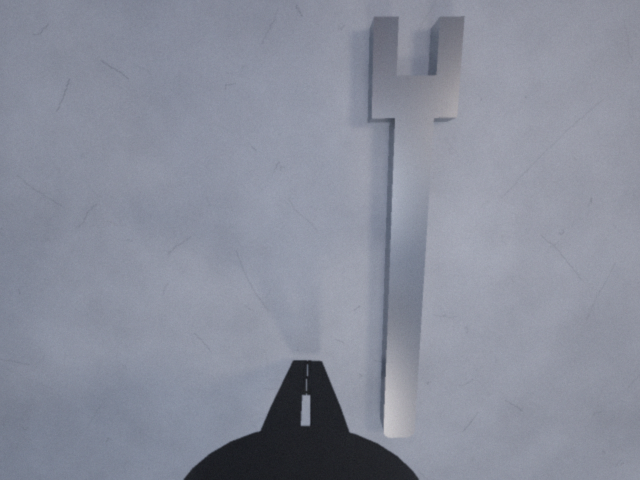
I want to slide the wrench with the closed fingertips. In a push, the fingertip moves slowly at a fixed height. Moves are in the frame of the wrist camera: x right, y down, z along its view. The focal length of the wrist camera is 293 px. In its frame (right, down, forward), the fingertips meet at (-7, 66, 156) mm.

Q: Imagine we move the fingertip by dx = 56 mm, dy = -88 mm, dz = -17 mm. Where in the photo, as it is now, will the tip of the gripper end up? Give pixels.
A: (422, 193)

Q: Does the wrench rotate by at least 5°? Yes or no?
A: No
